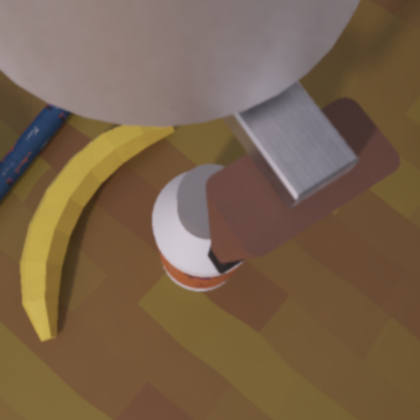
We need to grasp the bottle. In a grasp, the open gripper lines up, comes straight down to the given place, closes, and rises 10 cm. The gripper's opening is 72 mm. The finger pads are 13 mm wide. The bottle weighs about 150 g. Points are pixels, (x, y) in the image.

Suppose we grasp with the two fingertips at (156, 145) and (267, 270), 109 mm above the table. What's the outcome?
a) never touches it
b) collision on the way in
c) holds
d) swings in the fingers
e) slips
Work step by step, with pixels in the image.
Way in: clear.
The fingers overlap it by 11 mm from their tips.
Width at the pads: 27 mm
Once gripped, the pads press on it head-on.
Weight: about 150 g
Center of mass: (203, 234), 0 mm horizontally from the middle of where it's gripped
The pads can hold that.
Answer: c
